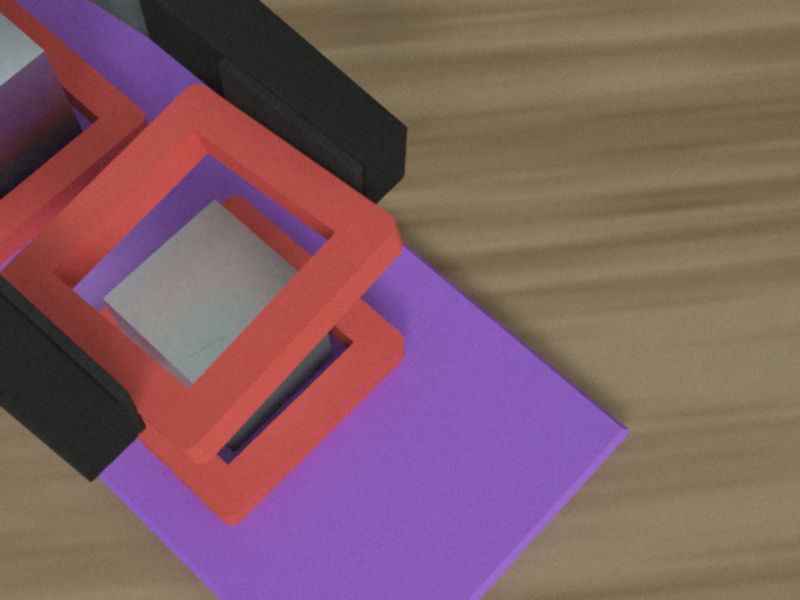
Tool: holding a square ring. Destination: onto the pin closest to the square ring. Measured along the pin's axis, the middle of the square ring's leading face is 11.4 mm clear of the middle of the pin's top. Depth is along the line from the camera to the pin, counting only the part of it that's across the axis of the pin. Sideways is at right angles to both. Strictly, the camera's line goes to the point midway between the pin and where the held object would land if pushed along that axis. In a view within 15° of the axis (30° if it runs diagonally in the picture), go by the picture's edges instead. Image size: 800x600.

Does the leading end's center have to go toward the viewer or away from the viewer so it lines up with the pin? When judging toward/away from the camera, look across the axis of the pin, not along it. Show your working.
Leading end at (205, 272), pin at (211, 294)
Gap along the axis ≈ 11.4 mm
Pushed straight on, it lands at (216, 302)
Its miss has a component of 9.2 px toward the viewer
Scale that way ≈ 5.36 px/mm
Offset = 9.2 / 5.36 = 1.7 mm
Answer: away
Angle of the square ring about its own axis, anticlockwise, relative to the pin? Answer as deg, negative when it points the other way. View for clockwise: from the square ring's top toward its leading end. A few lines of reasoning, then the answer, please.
Across its leading end, its midline runs from (101, 380) to (304, 170)
Matched to the pin, that would run from (98, 378) to (307, 172)
So it's rolled about 2° anticlockwise
Answer: +2
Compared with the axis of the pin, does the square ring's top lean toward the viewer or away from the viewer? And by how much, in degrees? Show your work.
Leading end at (205, 272)
10 mm back along its center line: (184, 242)
If it were straight, that would be at (194, 244)
The difference has a component of 5.4 px away from the viewer
At about 5.81 px/mm, that's 5.4 / 5.81 = 0.9 mm
Its top leans asin(0.9 / 10) = 5° that way, so its leading end points toward the viewer
Answer: away, 5°
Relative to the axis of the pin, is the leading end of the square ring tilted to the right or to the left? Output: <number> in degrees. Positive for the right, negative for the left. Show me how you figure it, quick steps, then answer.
Leading end at (205, 272)
10 mm back along its center line: (184, 242)
If it were straight, that would be at (194, 244)
The difference has a component of 8.9 px to the left
At about 6.67 px/mm, that's 8.9 / 6.67 = 1.3 mm
Its top leans asin(1.3 / 10) = 7° that way, so its leading end points to the right
Answer: +7
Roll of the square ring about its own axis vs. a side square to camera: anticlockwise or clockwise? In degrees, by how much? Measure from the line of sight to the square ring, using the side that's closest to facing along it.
anticlockwise, 14°
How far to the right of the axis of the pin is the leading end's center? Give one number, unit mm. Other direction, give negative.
+0.4
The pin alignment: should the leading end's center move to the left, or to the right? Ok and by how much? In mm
left, 0.4 mm
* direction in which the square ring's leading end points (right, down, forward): [0.18, 0.44, 0.88]
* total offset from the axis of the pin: 1.8 mm
